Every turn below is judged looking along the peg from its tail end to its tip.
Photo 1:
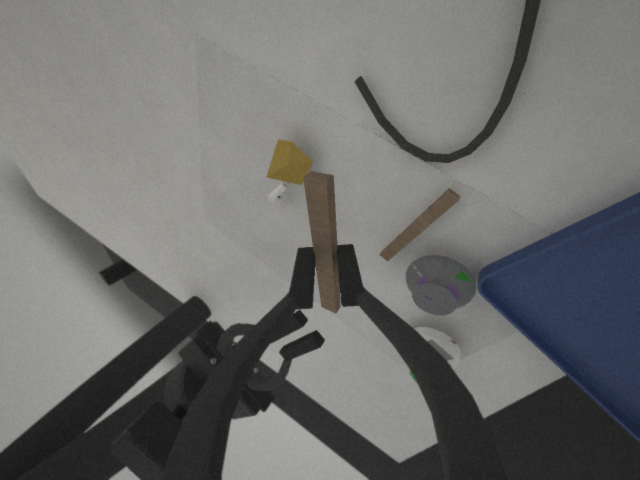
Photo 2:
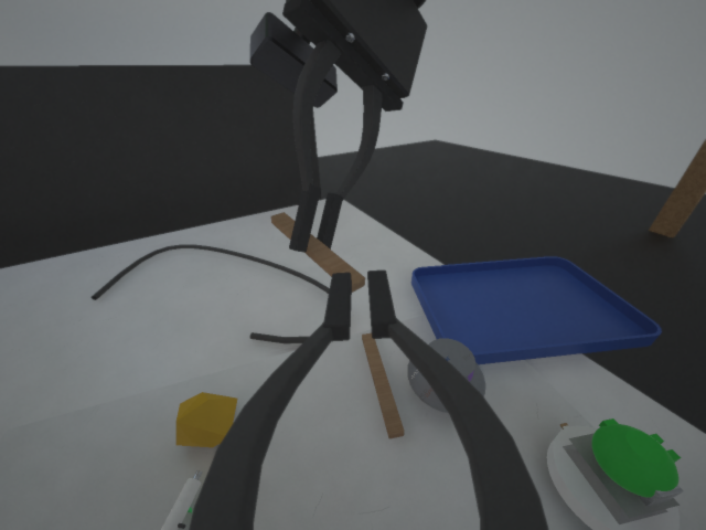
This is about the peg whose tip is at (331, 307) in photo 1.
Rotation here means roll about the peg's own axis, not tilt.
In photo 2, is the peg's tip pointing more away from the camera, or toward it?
Toward
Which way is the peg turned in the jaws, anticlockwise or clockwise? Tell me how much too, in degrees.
Clockwise, 31°
